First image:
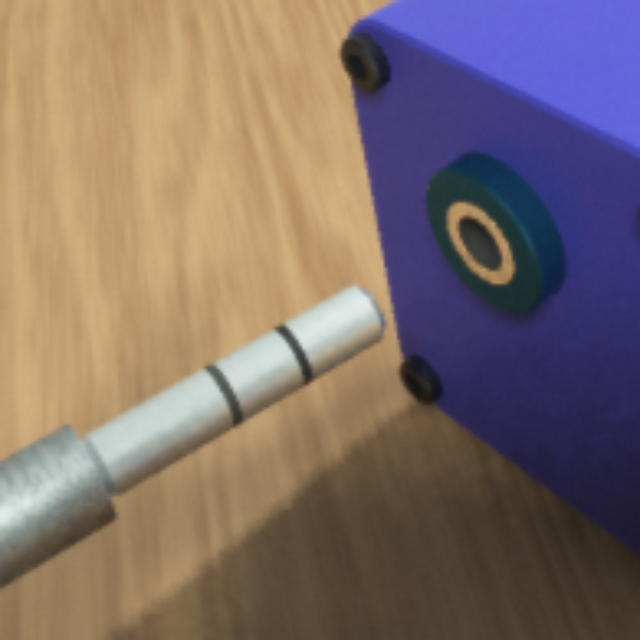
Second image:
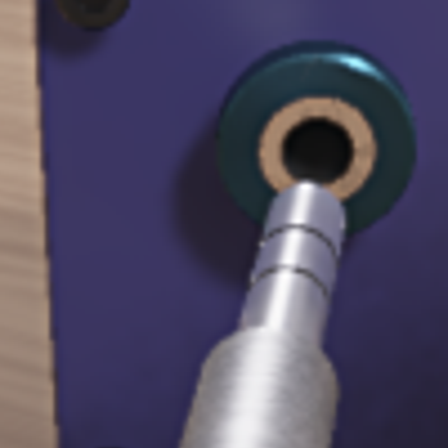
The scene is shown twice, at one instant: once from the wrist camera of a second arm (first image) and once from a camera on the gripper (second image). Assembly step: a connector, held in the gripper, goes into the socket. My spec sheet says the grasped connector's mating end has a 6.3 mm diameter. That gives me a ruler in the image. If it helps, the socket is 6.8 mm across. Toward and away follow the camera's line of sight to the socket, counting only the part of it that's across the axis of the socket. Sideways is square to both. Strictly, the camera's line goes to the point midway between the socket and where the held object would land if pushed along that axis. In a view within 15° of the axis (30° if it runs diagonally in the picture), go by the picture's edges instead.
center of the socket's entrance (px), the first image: (480, 243)
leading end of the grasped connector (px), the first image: (373, 308)
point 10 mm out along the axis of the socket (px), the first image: (409, 294)
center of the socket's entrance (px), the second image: (317, 152)
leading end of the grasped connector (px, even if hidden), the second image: (307, 215)
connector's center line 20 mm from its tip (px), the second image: (283, 324)
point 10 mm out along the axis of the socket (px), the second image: (322, 196)
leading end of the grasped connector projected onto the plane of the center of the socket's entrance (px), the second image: (301, 152)
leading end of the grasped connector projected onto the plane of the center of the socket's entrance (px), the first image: (471, 238)
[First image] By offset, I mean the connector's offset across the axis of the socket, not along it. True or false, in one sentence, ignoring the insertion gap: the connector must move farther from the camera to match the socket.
False, it must not move farther from the camera.
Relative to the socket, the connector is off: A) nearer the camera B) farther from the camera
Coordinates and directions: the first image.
B
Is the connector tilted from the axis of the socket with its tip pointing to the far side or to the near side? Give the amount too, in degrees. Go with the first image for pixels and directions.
5° to the near side
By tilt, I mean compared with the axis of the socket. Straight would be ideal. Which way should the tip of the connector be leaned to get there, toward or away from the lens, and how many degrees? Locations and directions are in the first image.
Away from the lens, 5°
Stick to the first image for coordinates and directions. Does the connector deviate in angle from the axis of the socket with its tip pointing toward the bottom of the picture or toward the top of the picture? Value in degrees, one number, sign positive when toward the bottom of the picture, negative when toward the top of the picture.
5
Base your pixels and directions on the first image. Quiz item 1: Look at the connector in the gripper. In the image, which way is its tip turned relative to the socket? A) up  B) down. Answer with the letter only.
B
